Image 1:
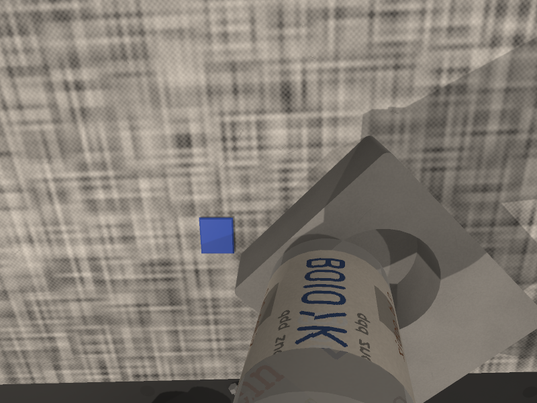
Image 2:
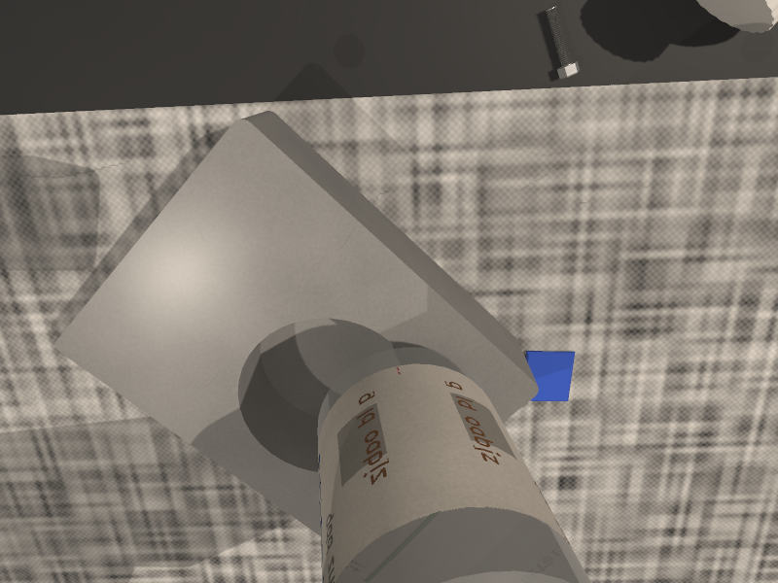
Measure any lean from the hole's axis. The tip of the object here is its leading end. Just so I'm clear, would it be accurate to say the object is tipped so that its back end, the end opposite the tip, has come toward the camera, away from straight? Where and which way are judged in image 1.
Yes
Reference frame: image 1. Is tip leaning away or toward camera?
away
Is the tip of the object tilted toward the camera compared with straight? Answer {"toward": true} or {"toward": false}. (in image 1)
{"toward": false}
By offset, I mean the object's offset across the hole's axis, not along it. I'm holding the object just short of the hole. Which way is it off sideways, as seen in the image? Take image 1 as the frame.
Left.
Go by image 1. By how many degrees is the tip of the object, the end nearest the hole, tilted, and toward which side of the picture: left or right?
8.2° to the right
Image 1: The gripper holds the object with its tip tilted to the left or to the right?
The tip is tilted to the right.
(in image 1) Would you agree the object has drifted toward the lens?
Yes
